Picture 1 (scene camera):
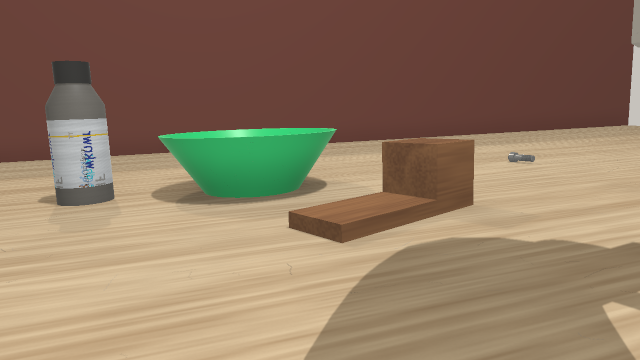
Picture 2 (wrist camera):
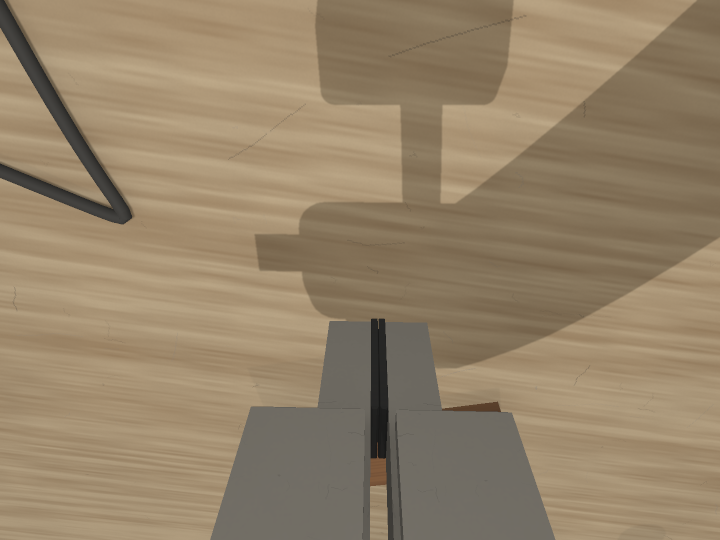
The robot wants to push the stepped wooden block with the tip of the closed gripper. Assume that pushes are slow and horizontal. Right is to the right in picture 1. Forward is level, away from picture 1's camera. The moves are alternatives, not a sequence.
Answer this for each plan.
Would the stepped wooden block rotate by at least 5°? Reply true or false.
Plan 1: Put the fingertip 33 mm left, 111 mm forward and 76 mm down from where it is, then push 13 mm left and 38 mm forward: true
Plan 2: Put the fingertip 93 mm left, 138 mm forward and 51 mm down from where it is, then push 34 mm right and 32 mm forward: true
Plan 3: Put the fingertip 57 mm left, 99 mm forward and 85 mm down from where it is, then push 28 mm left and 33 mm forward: true
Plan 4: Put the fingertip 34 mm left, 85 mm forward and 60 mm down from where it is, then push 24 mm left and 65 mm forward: true
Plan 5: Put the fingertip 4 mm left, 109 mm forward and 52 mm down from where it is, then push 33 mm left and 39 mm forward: true
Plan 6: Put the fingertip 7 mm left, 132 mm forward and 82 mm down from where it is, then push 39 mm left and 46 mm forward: true
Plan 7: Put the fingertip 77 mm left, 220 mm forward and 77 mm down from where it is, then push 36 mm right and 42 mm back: true
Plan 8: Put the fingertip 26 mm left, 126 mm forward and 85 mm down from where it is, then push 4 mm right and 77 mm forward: true
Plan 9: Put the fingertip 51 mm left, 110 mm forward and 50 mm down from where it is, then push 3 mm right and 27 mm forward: true
